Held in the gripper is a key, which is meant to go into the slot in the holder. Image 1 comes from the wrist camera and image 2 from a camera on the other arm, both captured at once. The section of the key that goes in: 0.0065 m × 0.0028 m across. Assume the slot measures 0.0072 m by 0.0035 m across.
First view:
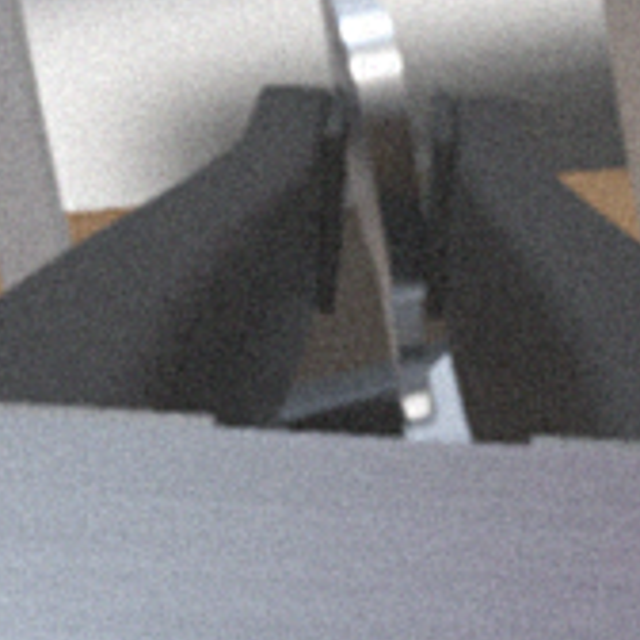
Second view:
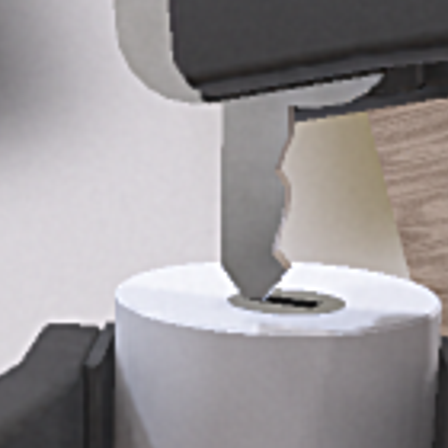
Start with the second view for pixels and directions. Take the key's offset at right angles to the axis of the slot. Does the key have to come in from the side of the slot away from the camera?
No

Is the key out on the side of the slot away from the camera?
No

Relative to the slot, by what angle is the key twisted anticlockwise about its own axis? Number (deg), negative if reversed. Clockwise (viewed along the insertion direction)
12

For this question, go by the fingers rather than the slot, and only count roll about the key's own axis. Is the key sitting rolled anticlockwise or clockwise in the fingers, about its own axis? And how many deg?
11° anticlockwise

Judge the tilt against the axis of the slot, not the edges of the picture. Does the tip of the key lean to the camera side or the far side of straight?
It leans to the camera side, by 2°.

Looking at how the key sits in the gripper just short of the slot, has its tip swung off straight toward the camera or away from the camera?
Its tip has swung 2° toward the camera.

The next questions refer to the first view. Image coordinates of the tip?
(421, 422)

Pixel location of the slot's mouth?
(541, 421)

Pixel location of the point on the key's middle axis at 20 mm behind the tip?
(392, 243)

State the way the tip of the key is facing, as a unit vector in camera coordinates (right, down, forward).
[0.15, 0.89, 0.42]

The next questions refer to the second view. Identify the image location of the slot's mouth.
(286, 301)

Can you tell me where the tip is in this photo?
(256, 296)

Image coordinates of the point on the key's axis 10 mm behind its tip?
(257, 193)

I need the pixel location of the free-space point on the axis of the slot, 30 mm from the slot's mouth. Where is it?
(298, 7)

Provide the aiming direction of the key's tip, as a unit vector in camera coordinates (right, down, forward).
[-0.01, 0.97, 0.24]

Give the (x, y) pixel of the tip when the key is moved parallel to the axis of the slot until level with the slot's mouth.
(255, 326)

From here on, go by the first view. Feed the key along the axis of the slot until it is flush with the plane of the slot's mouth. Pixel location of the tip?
(425, 446)
